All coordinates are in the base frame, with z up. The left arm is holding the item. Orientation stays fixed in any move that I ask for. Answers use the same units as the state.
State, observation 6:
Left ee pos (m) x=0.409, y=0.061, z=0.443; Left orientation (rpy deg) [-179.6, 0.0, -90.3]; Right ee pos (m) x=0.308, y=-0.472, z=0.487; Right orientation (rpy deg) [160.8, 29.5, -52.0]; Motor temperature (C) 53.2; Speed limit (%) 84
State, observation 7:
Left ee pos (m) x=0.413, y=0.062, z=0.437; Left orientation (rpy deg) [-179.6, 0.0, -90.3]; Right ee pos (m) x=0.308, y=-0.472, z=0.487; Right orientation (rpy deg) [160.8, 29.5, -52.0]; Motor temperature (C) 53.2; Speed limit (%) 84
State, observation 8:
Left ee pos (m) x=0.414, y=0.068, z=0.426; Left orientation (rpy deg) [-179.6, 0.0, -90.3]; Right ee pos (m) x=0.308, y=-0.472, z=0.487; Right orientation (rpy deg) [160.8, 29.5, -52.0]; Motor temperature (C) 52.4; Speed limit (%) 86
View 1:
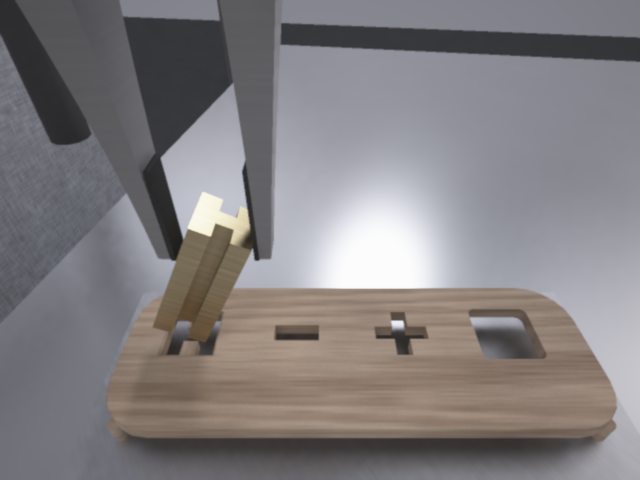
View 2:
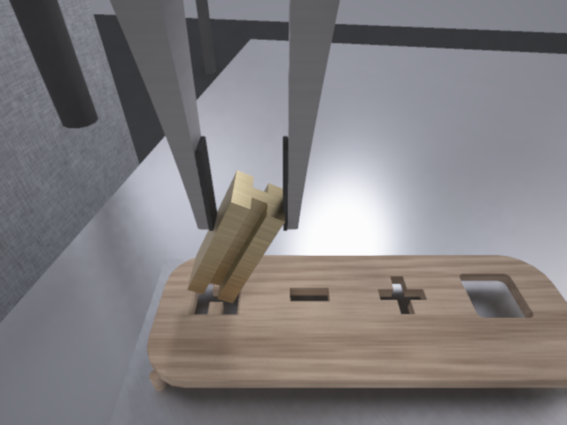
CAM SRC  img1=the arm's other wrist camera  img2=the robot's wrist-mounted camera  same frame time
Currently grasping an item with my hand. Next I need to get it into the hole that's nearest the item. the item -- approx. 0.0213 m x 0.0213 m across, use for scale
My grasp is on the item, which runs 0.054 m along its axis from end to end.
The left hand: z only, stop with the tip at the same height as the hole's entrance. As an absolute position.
x=0.414, y=0.068, z=0.414
